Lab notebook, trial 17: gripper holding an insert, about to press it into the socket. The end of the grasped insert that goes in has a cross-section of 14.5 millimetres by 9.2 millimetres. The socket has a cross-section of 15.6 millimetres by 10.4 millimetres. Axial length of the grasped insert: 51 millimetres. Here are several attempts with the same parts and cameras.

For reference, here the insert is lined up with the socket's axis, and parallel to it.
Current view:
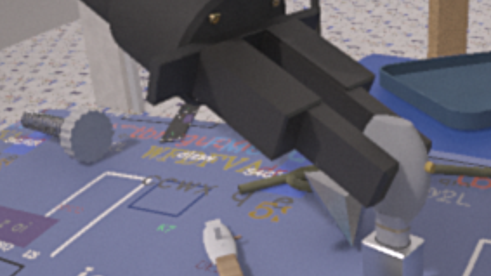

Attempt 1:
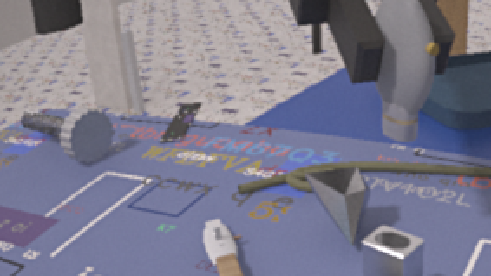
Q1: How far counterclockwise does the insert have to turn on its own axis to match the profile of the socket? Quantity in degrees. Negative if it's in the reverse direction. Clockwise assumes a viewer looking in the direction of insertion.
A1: 16
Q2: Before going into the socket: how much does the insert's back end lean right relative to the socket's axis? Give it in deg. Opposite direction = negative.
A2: 0
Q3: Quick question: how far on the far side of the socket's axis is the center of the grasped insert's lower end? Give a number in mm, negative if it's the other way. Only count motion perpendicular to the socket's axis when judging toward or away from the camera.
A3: 3.8
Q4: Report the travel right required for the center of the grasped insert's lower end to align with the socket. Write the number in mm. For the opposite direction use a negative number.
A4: -2.6
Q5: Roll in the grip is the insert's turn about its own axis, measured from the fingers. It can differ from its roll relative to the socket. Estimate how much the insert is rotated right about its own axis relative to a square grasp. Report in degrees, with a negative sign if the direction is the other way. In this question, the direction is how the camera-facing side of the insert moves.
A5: 20

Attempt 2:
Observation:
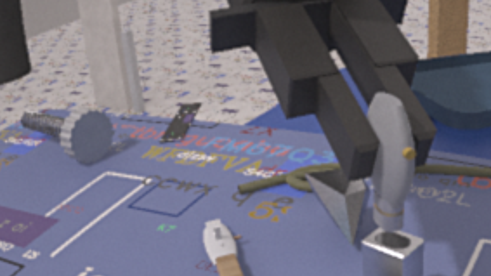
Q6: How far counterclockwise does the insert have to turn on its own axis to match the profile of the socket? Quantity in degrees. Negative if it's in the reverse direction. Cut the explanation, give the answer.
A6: 30
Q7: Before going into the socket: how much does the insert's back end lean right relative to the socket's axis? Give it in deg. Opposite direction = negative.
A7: 0
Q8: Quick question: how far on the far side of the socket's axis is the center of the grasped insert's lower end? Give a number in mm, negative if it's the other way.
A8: -1.2
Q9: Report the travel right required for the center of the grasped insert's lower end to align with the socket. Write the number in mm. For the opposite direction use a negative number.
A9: 1.6
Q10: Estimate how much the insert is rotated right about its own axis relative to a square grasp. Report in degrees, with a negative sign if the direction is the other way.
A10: 0

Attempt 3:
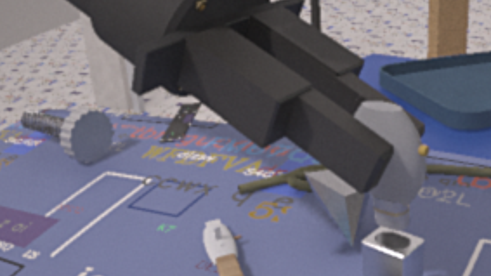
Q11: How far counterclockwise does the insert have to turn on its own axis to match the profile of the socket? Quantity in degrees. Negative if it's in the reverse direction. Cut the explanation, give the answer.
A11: -3
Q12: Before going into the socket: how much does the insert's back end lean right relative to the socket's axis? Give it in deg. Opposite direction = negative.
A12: -4
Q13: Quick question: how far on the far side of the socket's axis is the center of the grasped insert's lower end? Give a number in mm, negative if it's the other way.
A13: 2.7
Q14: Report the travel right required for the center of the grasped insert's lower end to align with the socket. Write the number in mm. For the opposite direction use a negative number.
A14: 0.0
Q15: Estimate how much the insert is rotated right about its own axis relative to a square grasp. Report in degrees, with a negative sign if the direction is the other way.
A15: 0
